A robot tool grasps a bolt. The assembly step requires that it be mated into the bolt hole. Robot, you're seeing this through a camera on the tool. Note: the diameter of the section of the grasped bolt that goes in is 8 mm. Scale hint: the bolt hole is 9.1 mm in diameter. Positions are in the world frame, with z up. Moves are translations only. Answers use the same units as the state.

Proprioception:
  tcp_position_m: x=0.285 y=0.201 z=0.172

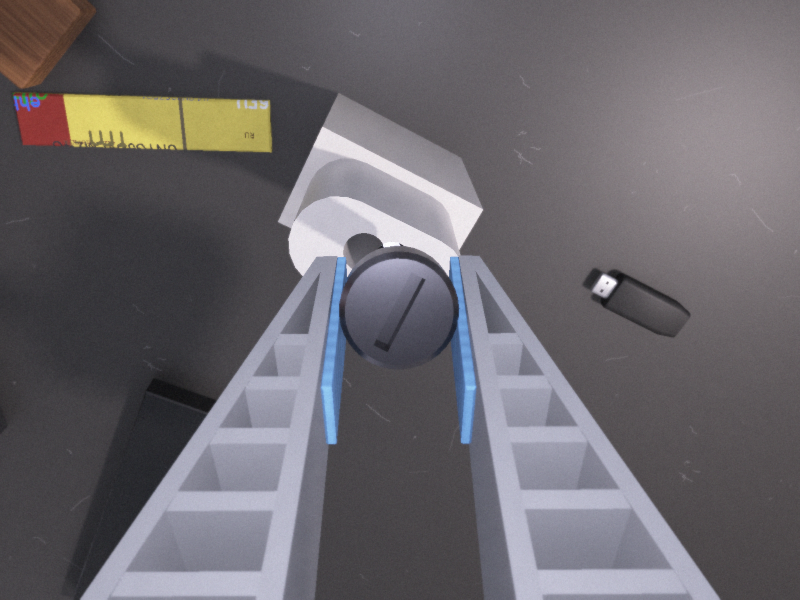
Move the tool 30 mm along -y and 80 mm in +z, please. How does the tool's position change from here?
x=0.000 y=-0.030 z=0.080
